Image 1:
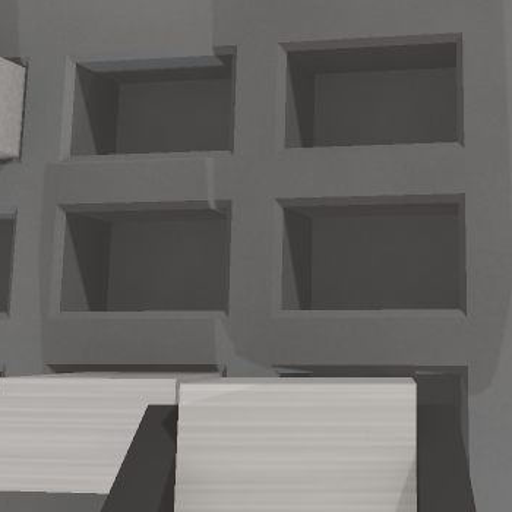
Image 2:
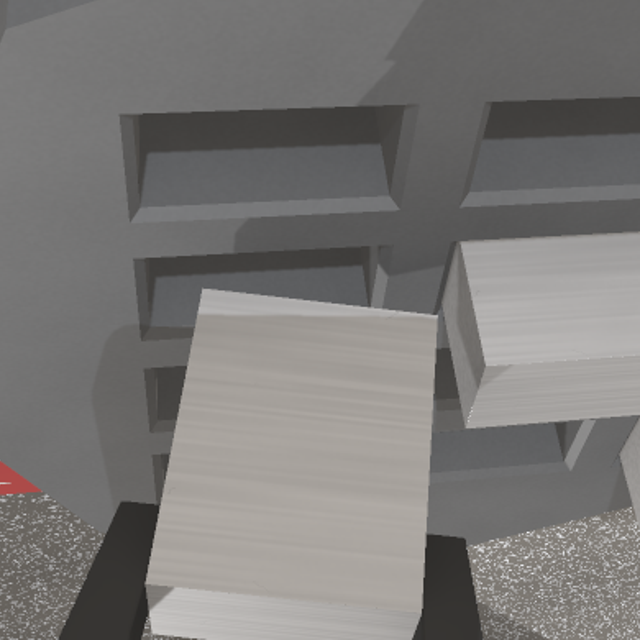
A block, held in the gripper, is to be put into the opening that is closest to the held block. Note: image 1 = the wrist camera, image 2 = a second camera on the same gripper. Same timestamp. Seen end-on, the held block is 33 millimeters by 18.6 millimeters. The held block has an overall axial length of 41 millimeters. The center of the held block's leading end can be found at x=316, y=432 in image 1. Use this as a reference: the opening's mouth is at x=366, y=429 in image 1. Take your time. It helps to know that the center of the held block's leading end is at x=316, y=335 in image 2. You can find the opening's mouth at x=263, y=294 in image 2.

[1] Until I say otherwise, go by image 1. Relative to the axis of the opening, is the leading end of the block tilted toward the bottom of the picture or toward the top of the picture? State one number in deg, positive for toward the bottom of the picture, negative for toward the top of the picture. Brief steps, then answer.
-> Leading end at x=316, y=432
30 mm back along its center line: x=303, y=446
If it were straight, that would be at x=262, y=449
The difference has a component of 3.2 px toward the top of the picture
At about 7.11 px/mm, that's 3.2 / 7.11 = 0.5 mm
Its rear end leans asin(0.5 / 30) = 1° that way, so its leading end points toward the bottom of the picture
Answer: 1

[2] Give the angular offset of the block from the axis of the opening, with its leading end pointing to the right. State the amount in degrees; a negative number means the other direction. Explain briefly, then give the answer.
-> Leading end at x=316, y=432
30 mm back along its center line: x=303, y=446
If it were straight, that would be at x=262, y=449
The difference has a component of 39.6 px to the right
At about 6.5 px/mm, that's 39.6 / 6.5 = 6.1 mm
Its rear end leans asin(6.1 / 30) = 12° that way, so its leading end points to the left
Answer: -12

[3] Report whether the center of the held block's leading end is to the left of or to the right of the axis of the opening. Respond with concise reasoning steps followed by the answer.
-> Leading end at x=316, y=432, opening at x=366, y=429
Gap along the axis ≈ 7.5 mm
Pushed straight in, it lands at x=328, y=429
Its miss has a component of 38.6 px to the left
Scale that way ≈ 5.41 px/mm
Offset = 38.6 / 5.41 = 7.1 mm
Answer: Left
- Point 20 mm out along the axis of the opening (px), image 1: x=338, y=439
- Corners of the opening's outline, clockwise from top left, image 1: x=277, y=373, x=459, y=374, x=461, y=489, x=275, y=484
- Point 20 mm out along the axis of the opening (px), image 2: x=274, y=416
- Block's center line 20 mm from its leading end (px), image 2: x=300, y=463
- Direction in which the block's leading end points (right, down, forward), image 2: [0.07, -0.78, 0.63]
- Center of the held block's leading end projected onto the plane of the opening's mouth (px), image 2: x=311, y=291

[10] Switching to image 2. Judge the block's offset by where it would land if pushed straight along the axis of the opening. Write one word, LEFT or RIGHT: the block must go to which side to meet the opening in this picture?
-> LEFT

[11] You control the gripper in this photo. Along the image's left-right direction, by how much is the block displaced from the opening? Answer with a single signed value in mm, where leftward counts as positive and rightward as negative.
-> -7.1 mm
